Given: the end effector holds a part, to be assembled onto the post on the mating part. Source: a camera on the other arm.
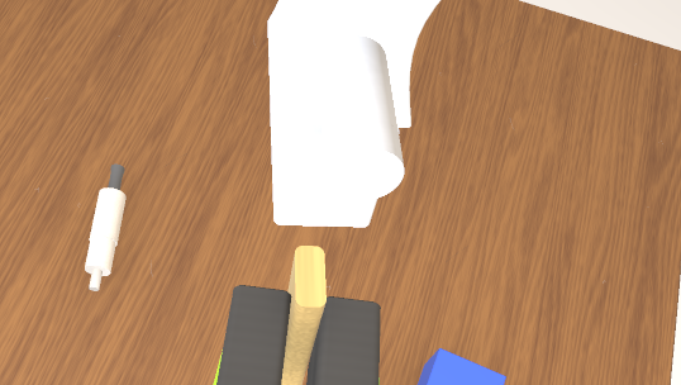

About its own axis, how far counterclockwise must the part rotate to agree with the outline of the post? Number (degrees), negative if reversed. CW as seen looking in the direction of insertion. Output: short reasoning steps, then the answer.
Across its leading end, its midline runs from [271, 166] to [362, 169]
Matched to the post, that would run from [271, 165] to [362, 170]
So it's rolled about 1° counterclockwise
So: -1
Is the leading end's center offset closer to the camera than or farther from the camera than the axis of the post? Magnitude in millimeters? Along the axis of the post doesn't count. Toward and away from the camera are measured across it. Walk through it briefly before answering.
Leading end at [317, 168], post at [310, 275]
Gap along the axis ≈ 29.5 mm
Pushed straight on, it lands at [291, 301]
Its miss has a component of 29.2 px closer to the camera
Scale that way ≈ 6.16 px/mm
Offset = 29.2 / 6.16 = 4.7 mm
So: Closer, 4.7 mm
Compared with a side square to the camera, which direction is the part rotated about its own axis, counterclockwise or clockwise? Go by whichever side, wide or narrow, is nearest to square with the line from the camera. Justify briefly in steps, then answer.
Across its leading end, its midline runs from [271, 166] to [362, 169]
Square to the camera, that would run from [272, 159] to [362, 176]
So it's rolled about 12° counterclockwise
So: Counterclockwise
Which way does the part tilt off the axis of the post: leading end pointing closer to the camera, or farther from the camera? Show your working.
If it were straight, the part would be seen about 39° from end-on
It's seen about 42° from end-on
Its back end leans 42 - 39 = 3° farther from the camera, so its leading end points closer to the camera
So: Closer
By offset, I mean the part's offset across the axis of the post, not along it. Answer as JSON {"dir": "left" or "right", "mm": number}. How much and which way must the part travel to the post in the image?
{"dir": "right", "mm": 1.8}
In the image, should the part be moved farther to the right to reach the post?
Yes
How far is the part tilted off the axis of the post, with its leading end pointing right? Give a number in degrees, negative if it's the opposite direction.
0
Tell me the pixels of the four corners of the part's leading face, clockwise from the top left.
[269, 112], [356, 115], [369, 229], [273, 226]
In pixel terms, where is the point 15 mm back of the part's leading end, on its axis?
[341, 48]
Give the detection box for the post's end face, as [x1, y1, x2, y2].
[294, 245, 326, 307]
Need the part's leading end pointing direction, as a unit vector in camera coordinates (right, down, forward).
[-0.09, 0.50, 0.86]
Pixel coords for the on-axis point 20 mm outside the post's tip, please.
[329, 191]
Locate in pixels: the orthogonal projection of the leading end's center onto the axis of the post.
[342, 136]
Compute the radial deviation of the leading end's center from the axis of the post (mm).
5.1 mm
